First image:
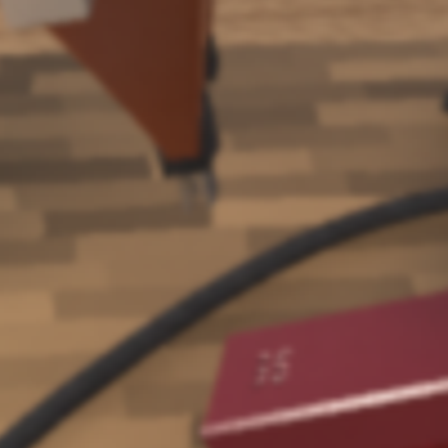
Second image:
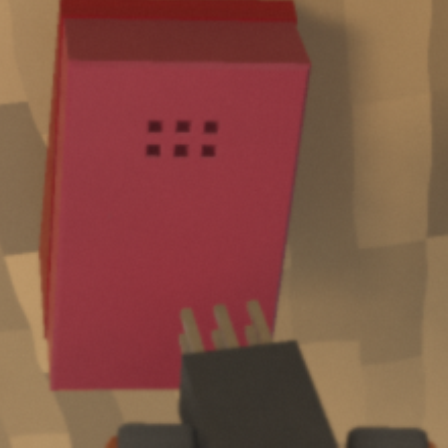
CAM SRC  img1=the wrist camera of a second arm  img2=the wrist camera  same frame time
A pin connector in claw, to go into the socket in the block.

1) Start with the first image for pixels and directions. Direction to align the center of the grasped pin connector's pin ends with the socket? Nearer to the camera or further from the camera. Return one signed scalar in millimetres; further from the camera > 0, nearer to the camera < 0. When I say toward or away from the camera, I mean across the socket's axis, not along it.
1
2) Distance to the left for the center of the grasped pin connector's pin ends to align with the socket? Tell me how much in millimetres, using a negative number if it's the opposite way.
0
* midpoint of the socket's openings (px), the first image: (270, 369)
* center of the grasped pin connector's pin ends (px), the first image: (202, 203)
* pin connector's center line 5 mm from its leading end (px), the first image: (196, 174)
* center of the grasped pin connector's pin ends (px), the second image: (218, 320)
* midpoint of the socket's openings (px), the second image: (183, 139)
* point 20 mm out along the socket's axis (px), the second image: (205, 237)
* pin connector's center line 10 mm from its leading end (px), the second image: (243, 395)
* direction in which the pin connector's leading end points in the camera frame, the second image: [-0.18, -0.51, 0.84]
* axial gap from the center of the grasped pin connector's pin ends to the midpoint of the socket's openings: 34 mm
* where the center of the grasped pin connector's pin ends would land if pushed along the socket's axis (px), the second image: (177, 138)
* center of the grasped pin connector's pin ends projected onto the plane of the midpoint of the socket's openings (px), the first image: (268, 372)
